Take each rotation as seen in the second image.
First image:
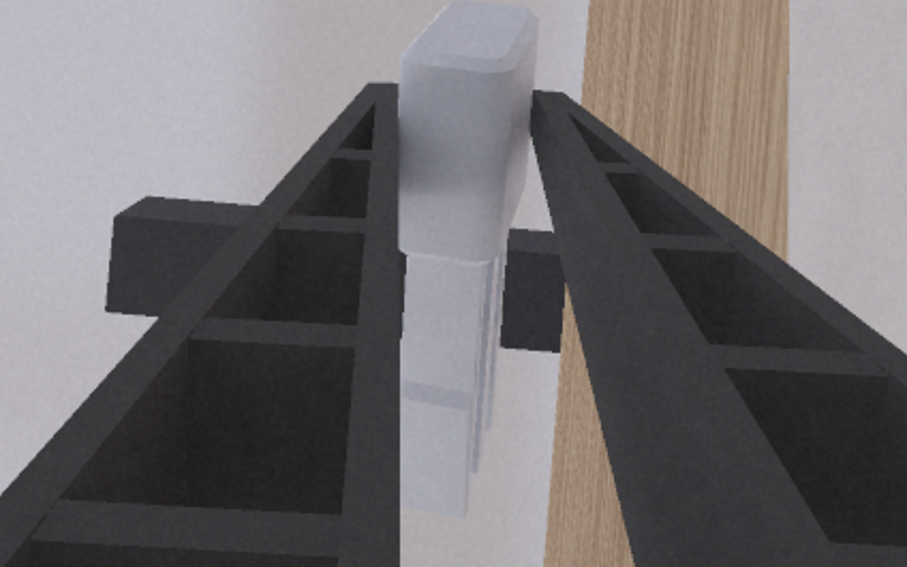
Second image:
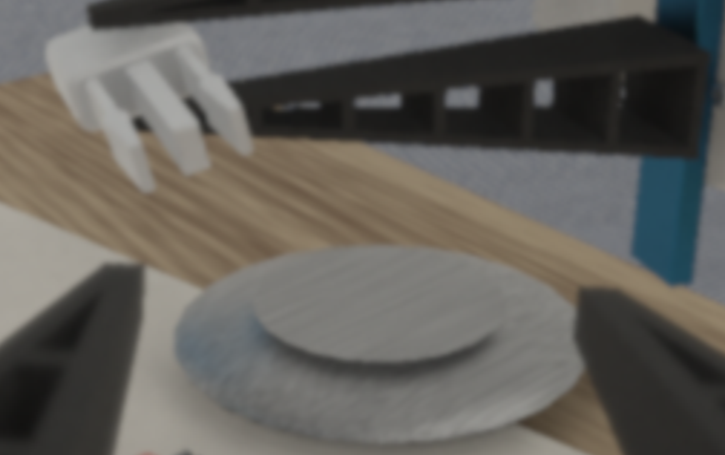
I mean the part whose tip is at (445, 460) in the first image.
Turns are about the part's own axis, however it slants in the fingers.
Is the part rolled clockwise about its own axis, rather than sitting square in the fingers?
no
